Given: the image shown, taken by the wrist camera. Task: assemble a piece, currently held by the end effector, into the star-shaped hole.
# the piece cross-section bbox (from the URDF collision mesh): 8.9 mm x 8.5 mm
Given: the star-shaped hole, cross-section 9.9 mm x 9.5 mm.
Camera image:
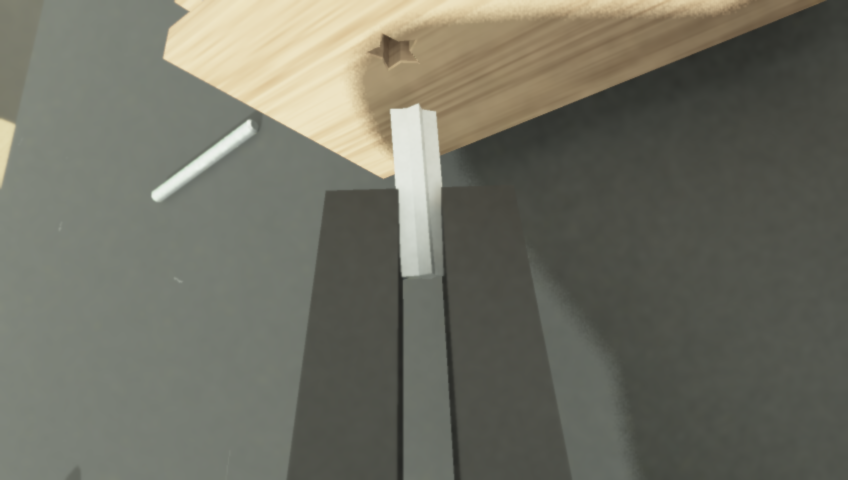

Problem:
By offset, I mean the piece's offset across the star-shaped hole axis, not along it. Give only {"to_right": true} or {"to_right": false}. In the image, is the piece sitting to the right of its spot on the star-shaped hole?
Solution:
{"to_right": true}
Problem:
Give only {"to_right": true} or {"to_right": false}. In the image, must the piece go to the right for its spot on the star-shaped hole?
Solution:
{"to_right": false}
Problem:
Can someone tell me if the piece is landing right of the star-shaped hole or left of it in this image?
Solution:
It's landing right of it.
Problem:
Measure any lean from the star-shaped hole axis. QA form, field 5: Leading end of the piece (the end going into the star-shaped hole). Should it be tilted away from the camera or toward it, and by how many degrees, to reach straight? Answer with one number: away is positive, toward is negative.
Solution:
12°
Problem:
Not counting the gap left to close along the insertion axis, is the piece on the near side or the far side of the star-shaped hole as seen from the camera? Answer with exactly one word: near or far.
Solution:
far
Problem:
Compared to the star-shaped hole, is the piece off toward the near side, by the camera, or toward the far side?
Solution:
Toward the far side, 5 mm.
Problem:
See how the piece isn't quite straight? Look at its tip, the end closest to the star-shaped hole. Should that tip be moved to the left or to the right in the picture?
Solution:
Right
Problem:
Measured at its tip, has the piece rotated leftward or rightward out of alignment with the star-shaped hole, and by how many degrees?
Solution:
Leftward, 5°
